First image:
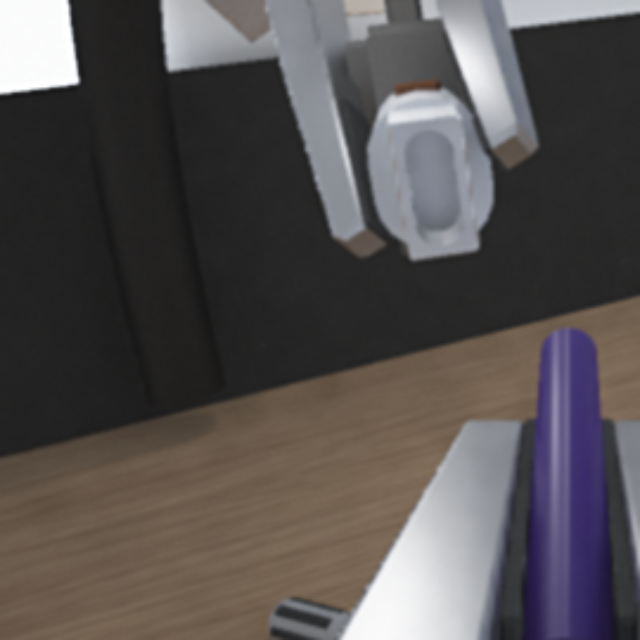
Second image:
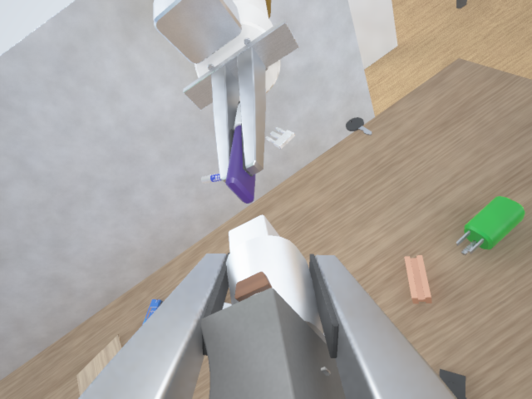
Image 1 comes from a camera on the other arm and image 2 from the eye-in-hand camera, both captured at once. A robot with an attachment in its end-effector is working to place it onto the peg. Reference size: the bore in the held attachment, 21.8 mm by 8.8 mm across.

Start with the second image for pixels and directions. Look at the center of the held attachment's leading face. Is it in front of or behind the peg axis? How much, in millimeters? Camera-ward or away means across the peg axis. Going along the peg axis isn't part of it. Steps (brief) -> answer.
The second image: leading end at (264, 245), peg at (239, 193)
The first image: leading end at (434, 189), peg at (568, 391)
Let g be the gap along the axis, d the offset away from the second image's camera, and s the offset to the right in the second image
s ≈ 11.7 mm
In the second image it looks 16.6 mm out along the axis: 0.69 g + 0.72 d - 0.04 s = 16.6
In the first image it looks 36.1 mm out along the axis: 0.5 g - 0.68 d - 0.53 s = 36.1
Solving: g = 50.7 mm, d = -24.9 mm
So: In front, 24.9 mm
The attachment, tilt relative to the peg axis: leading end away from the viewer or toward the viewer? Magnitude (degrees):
Away, 7 deg
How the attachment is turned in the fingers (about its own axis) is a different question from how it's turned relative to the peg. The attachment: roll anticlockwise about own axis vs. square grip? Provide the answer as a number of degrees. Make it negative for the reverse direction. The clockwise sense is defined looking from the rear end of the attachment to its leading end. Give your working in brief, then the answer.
Across its leading end, its midline runs from (247, 253) to (281, 237)
Square in the fingers, that would run from (245, 247) to (282, 243)
So it's rolled about 28° anticlockwise
So: 28
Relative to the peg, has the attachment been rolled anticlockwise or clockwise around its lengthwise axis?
Clockwise
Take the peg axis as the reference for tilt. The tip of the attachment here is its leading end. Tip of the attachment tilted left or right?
Left
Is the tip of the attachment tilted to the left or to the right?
The tip is tilted to the left.
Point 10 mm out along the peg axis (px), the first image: (568, 355)
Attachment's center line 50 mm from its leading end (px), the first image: (422, 130)
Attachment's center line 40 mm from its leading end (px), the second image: (288, 369)
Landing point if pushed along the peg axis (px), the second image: (266, 156)
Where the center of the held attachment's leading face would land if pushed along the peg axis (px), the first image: (376, 306)
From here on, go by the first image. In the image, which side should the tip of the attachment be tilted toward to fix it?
Left
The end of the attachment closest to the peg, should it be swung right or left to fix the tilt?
It should be swung left.
